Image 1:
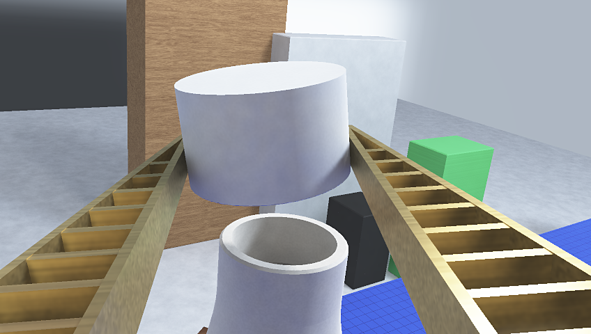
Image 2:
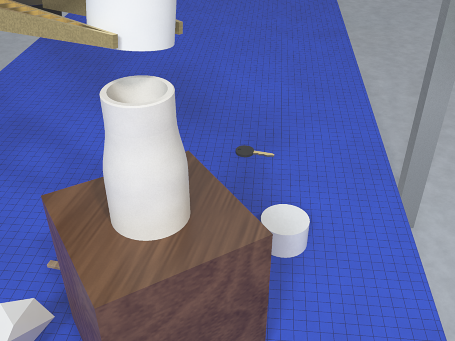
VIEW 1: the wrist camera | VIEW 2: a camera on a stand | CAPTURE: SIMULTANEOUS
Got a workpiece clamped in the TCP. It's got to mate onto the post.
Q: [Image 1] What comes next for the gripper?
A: Tilt the workpiece's top 10° to the right, pivoting on its leading end. Move the workpiece 6 mm to the right and 8 mm away from the viewer. Then push it straight on.
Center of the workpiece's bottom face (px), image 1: [270, 173]
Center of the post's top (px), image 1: [284, 238]
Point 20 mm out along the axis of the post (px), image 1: [290, 180]
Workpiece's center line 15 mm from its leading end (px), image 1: [265, 124]
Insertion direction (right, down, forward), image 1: [-0.09, 0.94, 0.32]
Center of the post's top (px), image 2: [137, 89]
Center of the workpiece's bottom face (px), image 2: [131, 41]
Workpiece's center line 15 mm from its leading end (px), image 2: [131, 12]
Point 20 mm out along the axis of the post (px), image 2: [133, 55]
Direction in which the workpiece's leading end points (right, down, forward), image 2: [-0.09, 0.89, 0.44]
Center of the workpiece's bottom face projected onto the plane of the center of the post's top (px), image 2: [136, 82]
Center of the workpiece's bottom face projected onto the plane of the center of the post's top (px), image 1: [264, 248]

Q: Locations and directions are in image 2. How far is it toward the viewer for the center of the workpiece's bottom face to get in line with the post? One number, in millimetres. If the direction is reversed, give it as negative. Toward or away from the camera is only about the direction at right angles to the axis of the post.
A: 10

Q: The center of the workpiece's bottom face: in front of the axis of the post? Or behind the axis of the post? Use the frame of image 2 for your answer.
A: Behind
